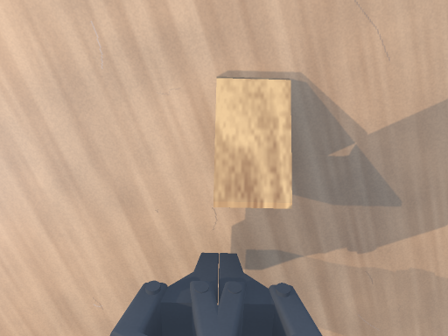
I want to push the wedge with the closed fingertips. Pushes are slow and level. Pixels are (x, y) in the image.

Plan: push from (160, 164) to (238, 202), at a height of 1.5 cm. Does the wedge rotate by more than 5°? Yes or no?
Yes

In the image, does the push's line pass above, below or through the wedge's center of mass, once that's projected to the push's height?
Below it
